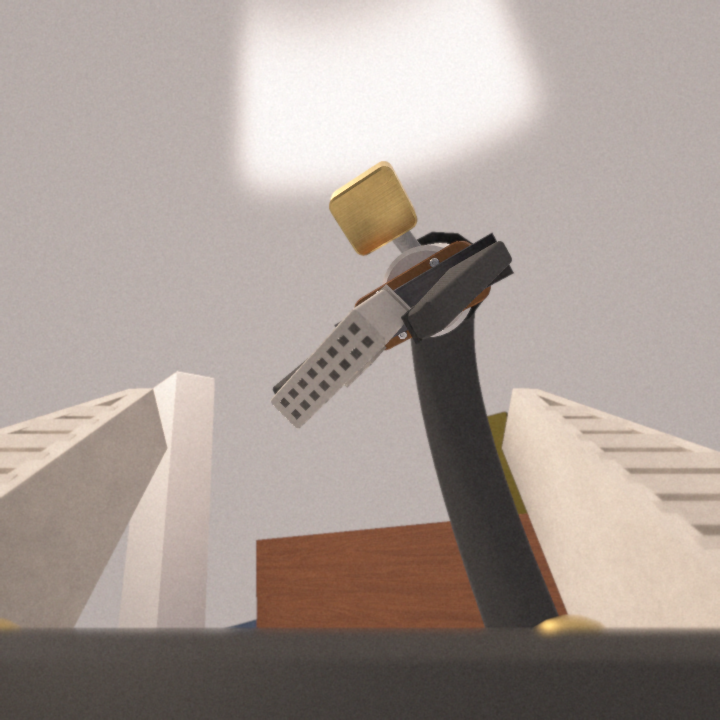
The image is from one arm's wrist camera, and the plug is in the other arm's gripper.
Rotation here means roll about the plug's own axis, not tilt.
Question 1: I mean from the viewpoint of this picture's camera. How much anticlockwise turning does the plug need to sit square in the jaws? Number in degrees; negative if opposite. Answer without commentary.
-16
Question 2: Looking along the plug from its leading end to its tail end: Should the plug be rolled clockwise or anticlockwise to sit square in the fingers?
clockwise
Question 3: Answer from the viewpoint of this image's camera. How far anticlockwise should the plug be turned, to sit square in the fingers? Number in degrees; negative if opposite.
-16
